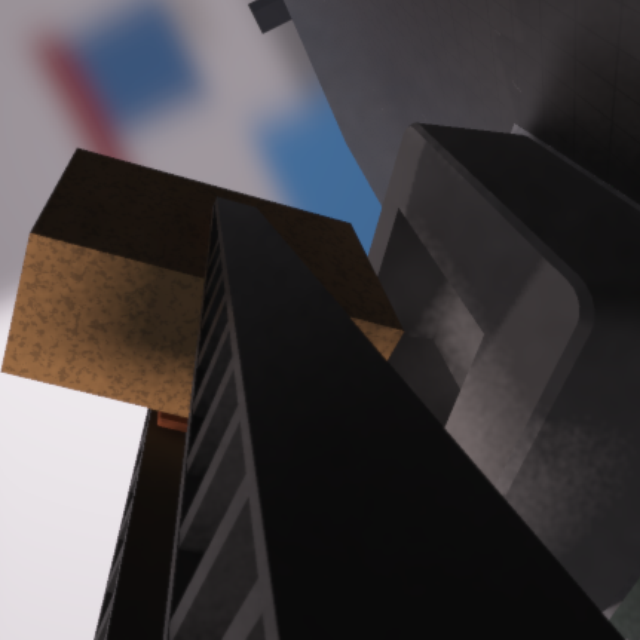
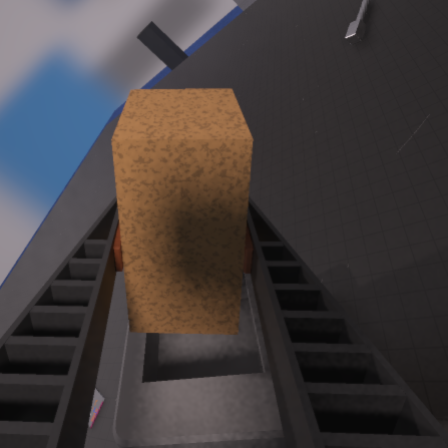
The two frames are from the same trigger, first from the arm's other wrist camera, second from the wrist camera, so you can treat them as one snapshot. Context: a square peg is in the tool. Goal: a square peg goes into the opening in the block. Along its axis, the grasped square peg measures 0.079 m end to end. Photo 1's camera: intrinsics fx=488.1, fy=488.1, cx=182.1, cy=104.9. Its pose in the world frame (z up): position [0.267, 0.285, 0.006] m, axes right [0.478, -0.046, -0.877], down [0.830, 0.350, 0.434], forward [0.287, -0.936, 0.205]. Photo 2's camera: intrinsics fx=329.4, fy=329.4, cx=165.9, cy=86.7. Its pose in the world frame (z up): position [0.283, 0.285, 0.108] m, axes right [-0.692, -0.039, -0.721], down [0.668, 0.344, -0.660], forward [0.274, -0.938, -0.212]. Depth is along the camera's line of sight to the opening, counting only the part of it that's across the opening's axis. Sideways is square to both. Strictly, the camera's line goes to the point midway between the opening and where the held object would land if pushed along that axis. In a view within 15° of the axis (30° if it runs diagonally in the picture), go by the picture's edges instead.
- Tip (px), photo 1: (342, 327)
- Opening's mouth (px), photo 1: (408, 332)
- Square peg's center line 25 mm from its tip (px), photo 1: (250, 303)
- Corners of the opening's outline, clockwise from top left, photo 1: (398, 207), (484, 334), (419, 486), (361, 330)
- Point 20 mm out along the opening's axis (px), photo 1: (328, 322)
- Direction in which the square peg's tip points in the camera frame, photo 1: [0.96, 0.27, 0.06]
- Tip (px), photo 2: (183, 284)
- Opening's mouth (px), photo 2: (199, 315)
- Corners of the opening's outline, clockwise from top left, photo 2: (151, 275), (242, 264), (265, 372), (141, 382)
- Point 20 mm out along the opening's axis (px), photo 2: (190, 280)
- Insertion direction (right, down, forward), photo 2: [0.20, 0.92, 0.33]
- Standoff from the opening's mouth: 14.6 mm
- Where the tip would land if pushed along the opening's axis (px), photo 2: (189, 309)
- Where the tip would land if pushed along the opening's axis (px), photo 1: (399, 334)

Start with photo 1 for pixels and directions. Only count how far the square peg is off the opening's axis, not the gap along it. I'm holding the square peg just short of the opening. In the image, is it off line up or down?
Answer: down

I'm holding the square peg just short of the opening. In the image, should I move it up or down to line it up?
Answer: up

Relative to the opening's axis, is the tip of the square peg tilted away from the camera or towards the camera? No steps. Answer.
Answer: Away

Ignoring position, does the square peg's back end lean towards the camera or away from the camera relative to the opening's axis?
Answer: Towards

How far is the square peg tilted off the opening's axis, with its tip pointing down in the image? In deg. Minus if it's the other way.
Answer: 7

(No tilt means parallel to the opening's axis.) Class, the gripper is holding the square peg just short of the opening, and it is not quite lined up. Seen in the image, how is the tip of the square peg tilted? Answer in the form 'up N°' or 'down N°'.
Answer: down 7°

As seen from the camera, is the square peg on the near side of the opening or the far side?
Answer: far

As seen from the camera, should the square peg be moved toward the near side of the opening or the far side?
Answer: near
